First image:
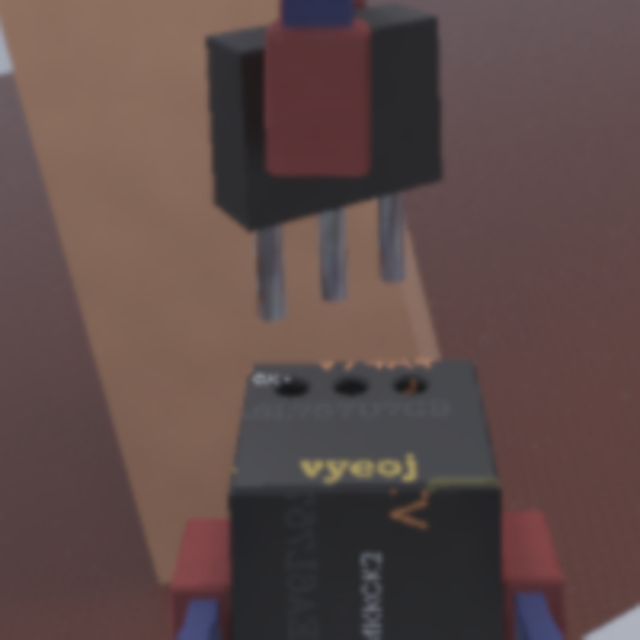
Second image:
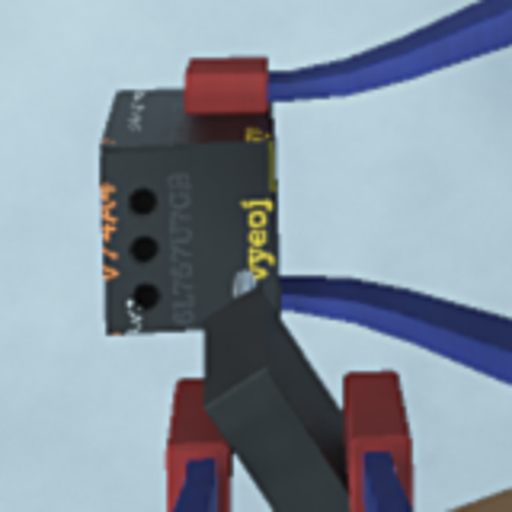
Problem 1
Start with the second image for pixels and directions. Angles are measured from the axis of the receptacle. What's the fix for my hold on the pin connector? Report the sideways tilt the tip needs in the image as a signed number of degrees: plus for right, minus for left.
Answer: 2°
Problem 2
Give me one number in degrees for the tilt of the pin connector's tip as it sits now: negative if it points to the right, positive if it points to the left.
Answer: +2°
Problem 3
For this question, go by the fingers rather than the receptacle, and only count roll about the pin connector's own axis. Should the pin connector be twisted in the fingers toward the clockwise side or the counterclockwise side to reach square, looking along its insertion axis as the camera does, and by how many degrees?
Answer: the clockwise side, 30 degrees
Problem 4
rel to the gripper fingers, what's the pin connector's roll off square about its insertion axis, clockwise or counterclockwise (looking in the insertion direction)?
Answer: counterclockwise
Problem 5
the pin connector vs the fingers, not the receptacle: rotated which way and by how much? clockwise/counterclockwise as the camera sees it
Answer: counterclockwise, 30°
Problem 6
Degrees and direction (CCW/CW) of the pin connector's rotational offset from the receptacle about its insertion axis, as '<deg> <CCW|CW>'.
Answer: 30 CCW
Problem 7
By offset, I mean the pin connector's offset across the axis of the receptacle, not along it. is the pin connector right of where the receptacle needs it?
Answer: yes
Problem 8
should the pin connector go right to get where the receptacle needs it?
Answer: no
